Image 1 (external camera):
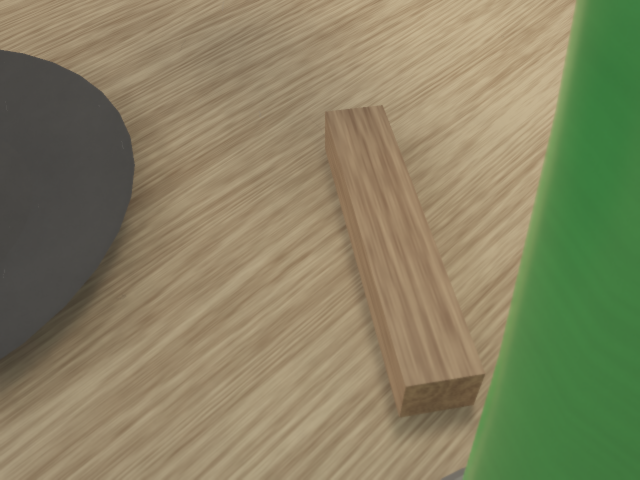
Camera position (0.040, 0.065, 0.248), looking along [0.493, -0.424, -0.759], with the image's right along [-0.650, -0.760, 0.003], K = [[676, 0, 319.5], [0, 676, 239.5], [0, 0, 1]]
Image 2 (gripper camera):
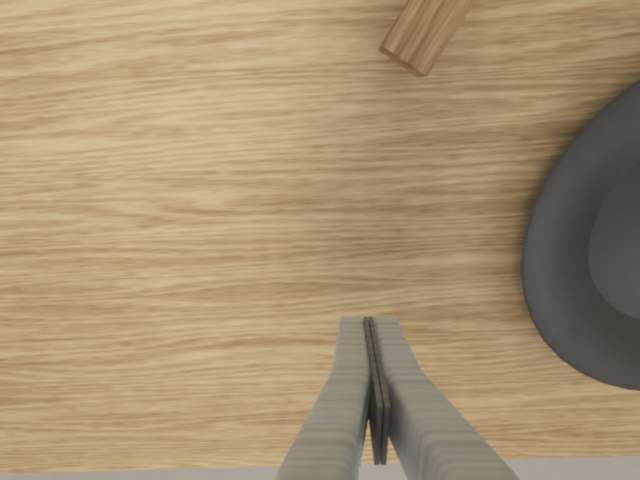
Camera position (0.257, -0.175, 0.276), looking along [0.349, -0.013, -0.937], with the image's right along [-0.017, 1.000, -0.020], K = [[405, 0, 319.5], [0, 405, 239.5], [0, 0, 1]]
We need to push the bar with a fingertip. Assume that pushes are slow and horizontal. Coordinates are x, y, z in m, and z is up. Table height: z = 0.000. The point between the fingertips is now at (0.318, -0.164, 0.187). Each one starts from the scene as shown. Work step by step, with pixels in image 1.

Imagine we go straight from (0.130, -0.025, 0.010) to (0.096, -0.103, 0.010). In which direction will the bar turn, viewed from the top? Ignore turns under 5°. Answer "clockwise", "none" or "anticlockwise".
Center of mass: (389, 239)
Path: (342, 389) to (538, 336)
Looking along the push, its line passes 0.065 m right of the center of mass.
Pushing on the right turns it counterclockwise.
Answer: anticlockwise

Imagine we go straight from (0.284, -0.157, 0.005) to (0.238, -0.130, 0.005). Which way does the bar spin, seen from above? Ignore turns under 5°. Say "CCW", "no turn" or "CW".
Center of mass: (389, 239)
Path: (335, 83) to (354, 143)
The line of the push goes through the center of mass.
That leaves almost no lever to turn it.
Answer: no turn
